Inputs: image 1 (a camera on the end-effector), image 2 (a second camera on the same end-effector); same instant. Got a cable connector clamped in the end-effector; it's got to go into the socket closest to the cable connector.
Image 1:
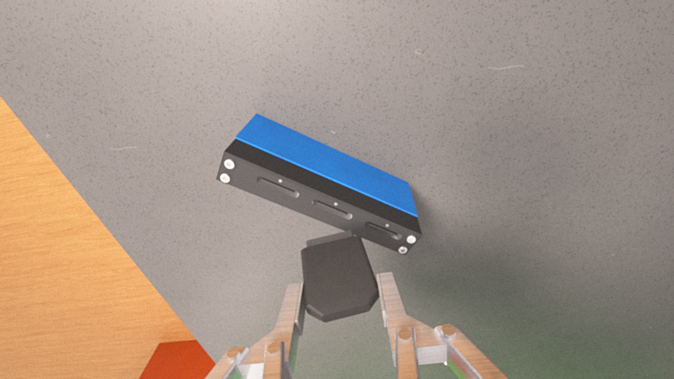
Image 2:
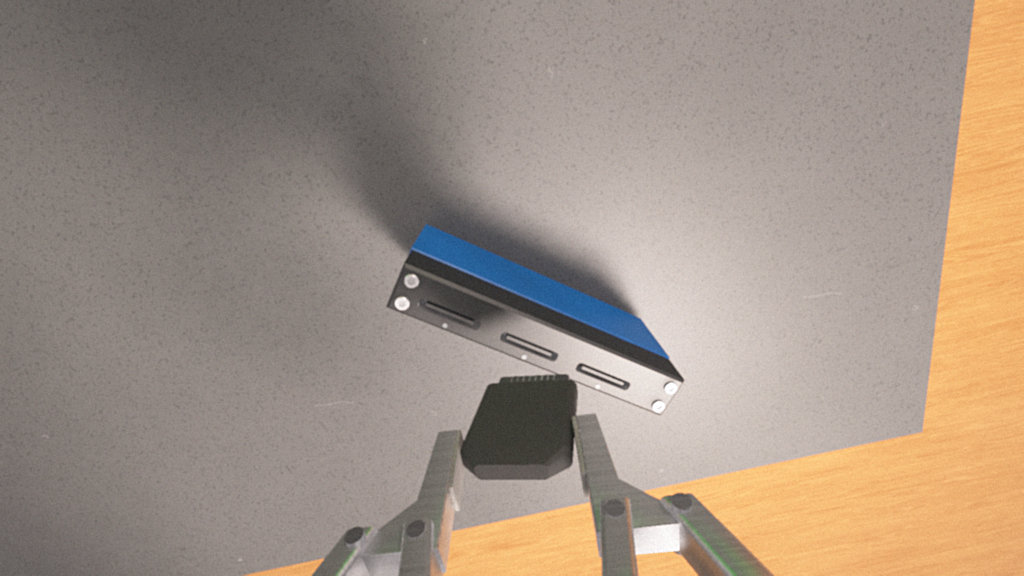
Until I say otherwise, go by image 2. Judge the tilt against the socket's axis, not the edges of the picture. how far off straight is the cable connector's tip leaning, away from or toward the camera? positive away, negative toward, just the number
+2°

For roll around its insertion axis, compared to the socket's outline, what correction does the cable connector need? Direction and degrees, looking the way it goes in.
Clockwise 34°

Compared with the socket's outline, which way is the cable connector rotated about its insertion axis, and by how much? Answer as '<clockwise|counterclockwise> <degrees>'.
counterclockwise 34

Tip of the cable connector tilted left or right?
Right
